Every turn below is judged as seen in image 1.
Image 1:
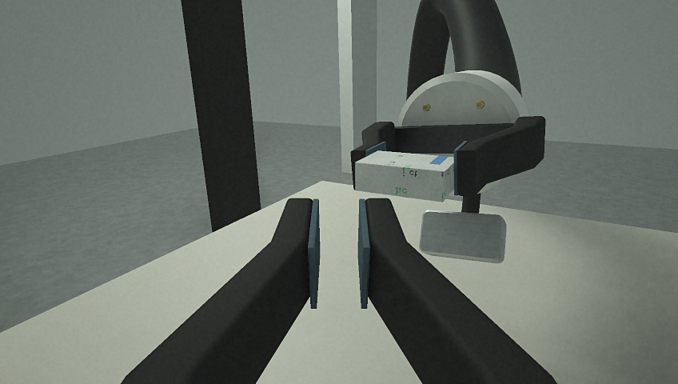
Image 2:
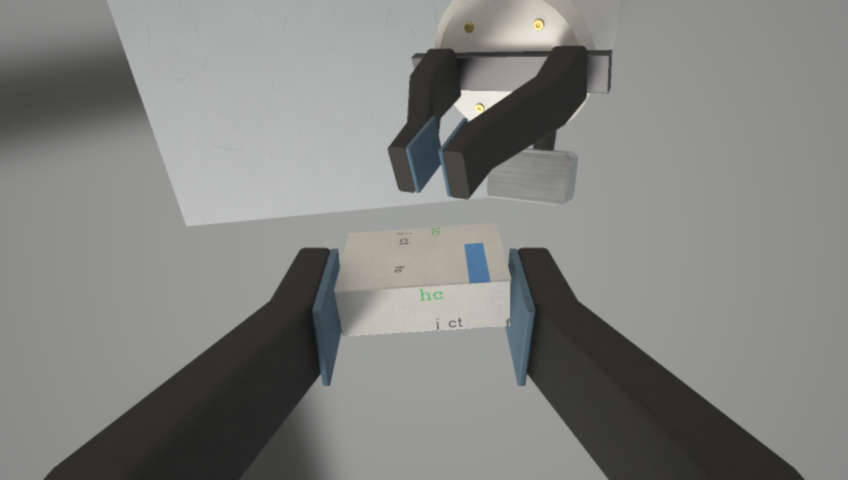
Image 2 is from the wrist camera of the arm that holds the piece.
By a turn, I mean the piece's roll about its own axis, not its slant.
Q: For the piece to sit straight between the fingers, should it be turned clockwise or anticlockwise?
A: anticlockwise
